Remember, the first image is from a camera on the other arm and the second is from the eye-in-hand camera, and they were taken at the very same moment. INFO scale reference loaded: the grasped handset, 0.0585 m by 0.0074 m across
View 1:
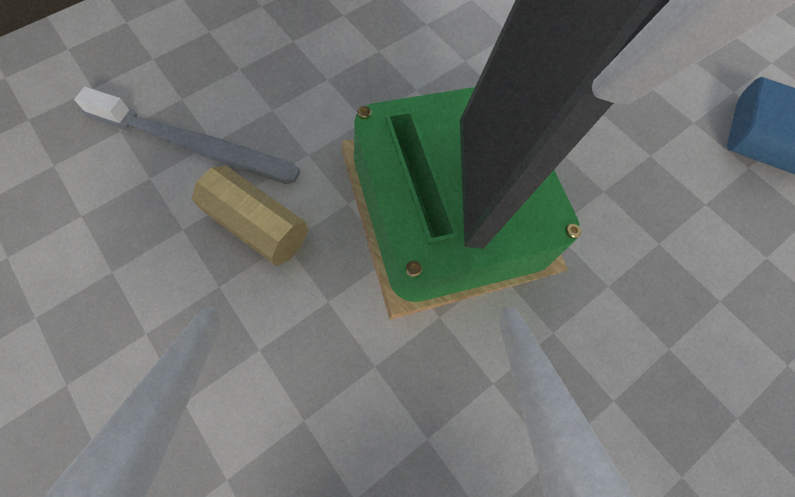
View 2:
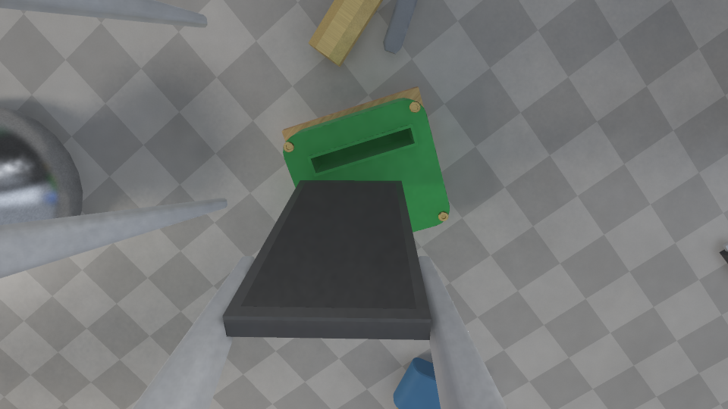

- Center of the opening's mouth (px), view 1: [420, 171]
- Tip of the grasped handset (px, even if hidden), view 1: [470, 181]
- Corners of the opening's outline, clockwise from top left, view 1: [389, 116], [409, 113], [453, 233], [431, 238]
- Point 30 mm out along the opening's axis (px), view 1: [431, 125]
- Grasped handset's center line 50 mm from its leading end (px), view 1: [522, 96]
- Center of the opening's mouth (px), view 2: [362, 151]
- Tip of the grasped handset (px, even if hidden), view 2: [350, 186]
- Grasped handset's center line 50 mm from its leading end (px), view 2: [344, 223]
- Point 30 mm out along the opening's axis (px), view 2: [361, 161]
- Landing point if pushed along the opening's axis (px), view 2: [351, 183]
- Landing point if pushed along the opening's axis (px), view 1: [467, 188]
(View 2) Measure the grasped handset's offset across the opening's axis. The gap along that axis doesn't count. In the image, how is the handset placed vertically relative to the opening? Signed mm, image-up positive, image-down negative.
-19.6 mm
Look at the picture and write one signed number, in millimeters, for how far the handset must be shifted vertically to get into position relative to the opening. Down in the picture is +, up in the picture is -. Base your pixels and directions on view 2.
-19.6 mm
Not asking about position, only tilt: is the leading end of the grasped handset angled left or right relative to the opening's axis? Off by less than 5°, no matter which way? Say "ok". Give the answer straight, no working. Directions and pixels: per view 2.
ok
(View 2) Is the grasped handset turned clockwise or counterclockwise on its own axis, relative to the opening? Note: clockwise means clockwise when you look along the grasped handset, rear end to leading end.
Clockwise
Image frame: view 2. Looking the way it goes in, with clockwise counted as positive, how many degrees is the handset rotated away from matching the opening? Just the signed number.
+17
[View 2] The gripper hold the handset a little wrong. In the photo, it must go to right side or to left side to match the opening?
Right side
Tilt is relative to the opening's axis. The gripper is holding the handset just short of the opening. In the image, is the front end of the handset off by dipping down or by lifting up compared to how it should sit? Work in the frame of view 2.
up
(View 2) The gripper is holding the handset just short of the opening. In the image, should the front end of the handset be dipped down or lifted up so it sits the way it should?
down
